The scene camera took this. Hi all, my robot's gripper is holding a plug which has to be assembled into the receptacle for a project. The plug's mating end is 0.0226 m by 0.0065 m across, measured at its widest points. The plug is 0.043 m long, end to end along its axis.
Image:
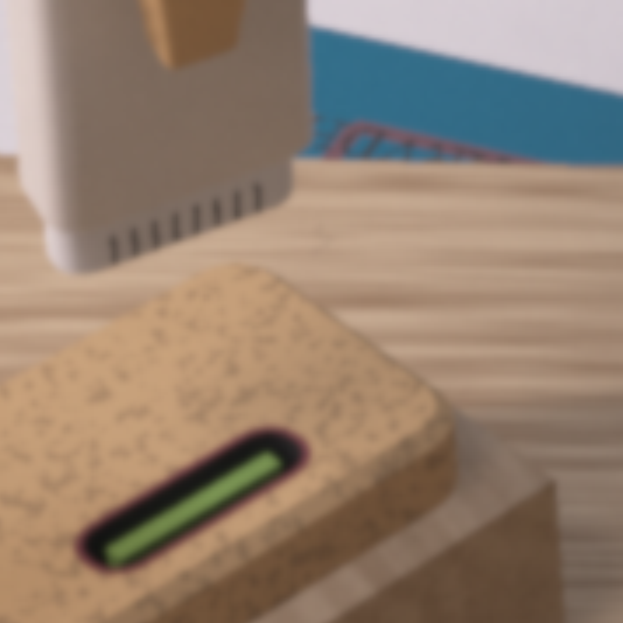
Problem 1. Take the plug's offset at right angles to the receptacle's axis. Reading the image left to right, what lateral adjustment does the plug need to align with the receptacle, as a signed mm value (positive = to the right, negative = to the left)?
-1.0 mm
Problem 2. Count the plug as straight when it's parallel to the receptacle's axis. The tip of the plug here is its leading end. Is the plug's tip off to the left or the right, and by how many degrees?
The left, 2°
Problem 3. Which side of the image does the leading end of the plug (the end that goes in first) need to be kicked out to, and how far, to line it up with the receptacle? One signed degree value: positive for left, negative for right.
-2°
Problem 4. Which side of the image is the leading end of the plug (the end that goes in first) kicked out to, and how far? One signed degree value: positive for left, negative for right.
2°
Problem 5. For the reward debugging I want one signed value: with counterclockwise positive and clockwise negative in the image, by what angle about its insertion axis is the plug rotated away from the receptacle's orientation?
-13°
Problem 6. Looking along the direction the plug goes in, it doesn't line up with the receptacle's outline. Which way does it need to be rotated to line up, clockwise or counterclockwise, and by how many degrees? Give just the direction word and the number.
counterclockwise 13
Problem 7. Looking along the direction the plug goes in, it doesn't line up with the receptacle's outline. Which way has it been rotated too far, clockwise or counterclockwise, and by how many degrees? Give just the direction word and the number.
clockwise 13
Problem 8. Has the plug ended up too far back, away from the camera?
Yes
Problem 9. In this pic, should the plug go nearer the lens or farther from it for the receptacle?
Nearer
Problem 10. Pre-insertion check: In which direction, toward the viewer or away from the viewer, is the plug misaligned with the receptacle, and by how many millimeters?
Away from the viewer, 1.7 mm
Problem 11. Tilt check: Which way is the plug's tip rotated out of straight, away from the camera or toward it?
The tip is rotated 6° away from the camera.
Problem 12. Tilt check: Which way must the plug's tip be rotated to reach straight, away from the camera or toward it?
The tip must be rotated 6° toward the camera.
